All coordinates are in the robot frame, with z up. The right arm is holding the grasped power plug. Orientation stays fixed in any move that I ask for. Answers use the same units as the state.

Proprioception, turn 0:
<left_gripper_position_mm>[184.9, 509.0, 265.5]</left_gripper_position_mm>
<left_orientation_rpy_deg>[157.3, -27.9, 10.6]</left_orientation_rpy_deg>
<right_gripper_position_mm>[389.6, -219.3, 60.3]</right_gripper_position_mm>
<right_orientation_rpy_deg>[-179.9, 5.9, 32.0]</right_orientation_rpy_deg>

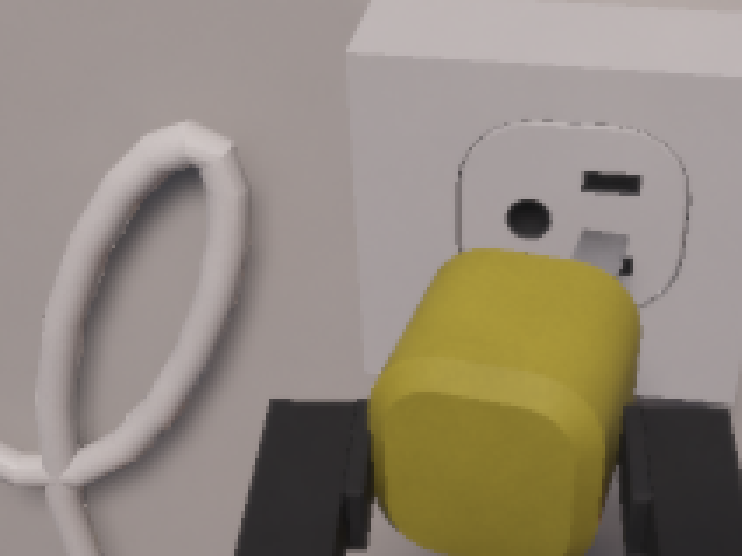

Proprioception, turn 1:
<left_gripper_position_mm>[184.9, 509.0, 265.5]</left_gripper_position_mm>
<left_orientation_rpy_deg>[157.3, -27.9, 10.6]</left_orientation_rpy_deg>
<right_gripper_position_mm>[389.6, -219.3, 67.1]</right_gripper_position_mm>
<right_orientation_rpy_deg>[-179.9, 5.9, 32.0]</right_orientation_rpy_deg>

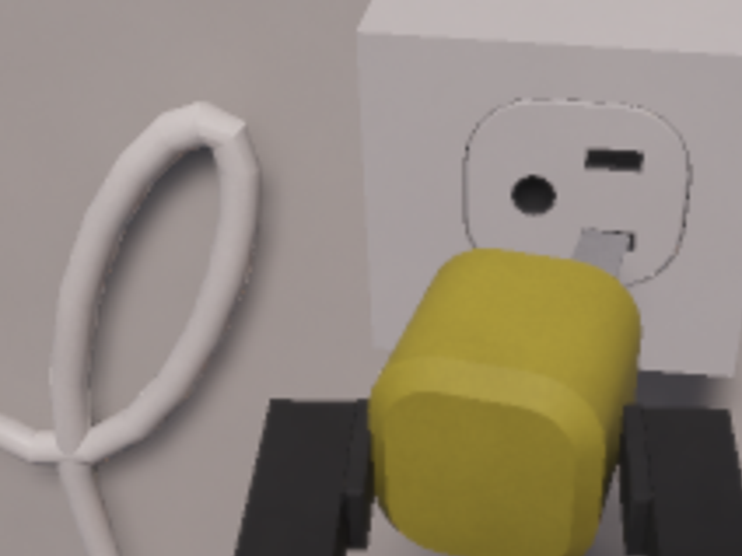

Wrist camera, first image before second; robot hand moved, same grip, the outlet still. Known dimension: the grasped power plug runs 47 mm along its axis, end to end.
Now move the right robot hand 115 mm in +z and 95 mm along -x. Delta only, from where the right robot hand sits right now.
[-95.0, 0.0, 115.0]
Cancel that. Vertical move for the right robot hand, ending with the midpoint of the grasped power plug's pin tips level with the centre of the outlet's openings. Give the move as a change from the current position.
[0.0, 0.0, -12.0]
